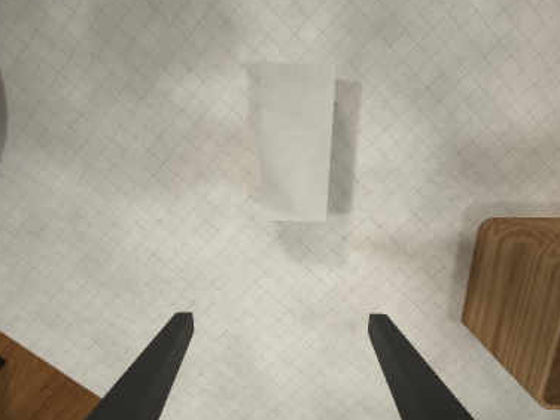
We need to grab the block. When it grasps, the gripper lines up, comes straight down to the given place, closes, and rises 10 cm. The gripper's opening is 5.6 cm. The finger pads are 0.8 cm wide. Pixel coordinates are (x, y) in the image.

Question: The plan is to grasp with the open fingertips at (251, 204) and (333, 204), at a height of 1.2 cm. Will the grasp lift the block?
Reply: Yes
